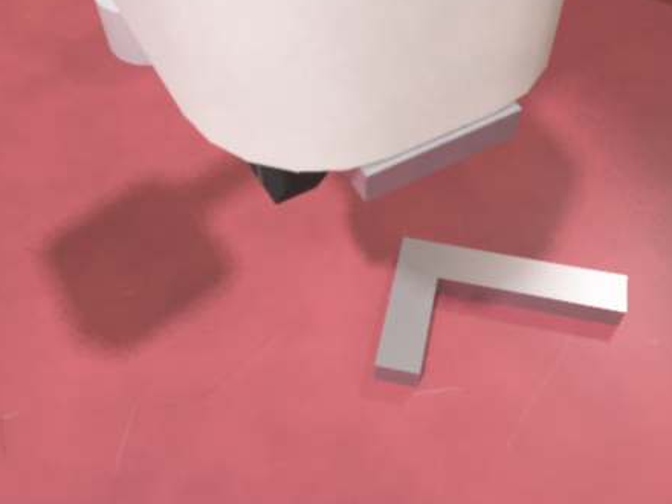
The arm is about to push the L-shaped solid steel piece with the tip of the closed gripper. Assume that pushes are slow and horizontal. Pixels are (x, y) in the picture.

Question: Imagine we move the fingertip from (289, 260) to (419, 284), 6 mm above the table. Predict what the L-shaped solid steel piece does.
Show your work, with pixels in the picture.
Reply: In the picture, it goes mostly right.
The center of mass is at (477, 295).
The push's line passes through the center of mass.
Pushing right, through the center of mass, slides it with almost no turn.
Answer: It slides along with almost no turn.
